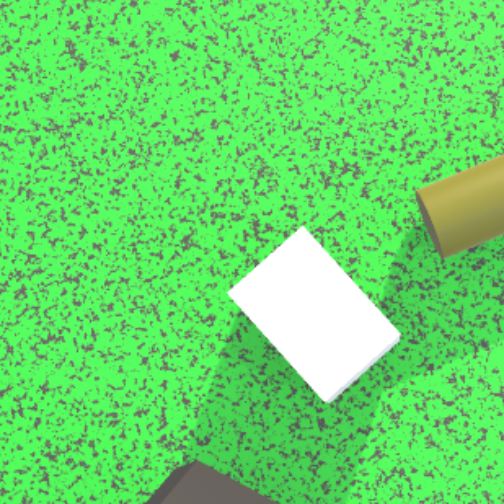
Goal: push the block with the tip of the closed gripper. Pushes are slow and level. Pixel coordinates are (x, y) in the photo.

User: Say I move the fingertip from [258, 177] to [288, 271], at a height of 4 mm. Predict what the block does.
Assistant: It slides along with almost no turn.
